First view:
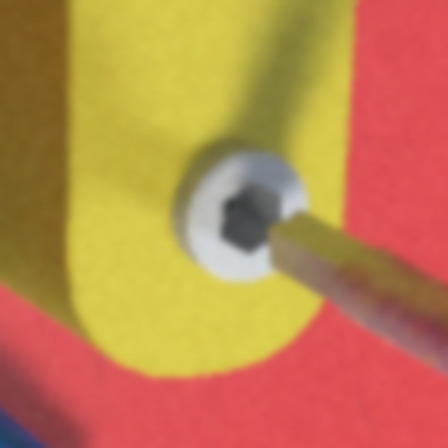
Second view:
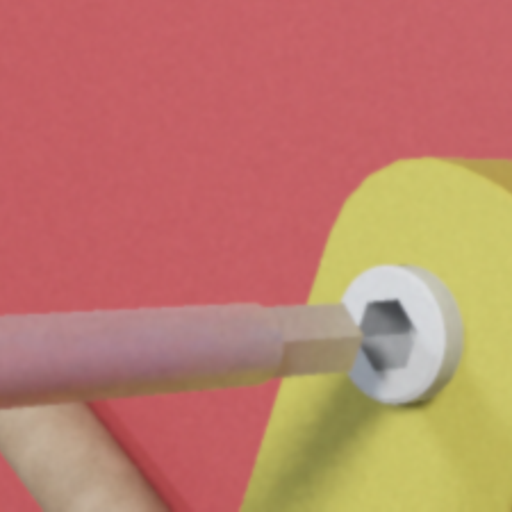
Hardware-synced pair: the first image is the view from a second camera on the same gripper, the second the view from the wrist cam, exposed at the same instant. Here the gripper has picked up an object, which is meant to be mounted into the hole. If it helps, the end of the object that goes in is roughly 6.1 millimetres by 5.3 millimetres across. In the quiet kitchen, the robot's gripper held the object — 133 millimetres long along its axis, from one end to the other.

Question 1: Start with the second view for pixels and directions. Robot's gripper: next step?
It's lined up and straight, so guide it straight in.
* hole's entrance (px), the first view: (251, 218)
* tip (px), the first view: (295, 243)
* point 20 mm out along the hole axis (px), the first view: (393, 297)
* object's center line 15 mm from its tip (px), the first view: (404, 304)
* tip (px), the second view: (335, 338)
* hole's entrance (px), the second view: (386, 334)
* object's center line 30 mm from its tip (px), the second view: (59, 358)
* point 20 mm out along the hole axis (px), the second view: (220, 347)
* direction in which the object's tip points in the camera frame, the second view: [0.70, 0.08, 0.71]
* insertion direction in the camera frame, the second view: [0.70, 0.08, 0.71]
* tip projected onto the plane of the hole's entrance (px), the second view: (386, 334)
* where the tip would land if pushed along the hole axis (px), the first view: (251, 218)
